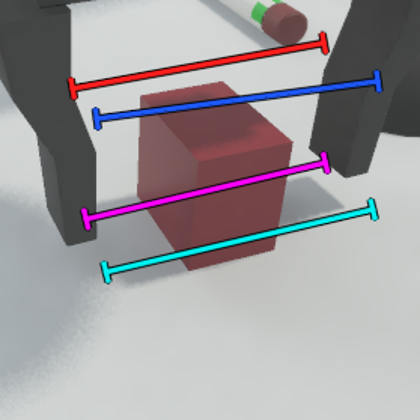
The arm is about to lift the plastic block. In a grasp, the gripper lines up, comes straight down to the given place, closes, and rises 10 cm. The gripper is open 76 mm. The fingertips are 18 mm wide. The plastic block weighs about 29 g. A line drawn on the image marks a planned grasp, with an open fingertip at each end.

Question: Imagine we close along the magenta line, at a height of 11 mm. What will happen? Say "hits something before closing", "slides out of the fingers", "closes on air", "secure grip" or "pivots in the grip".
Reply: secure grip
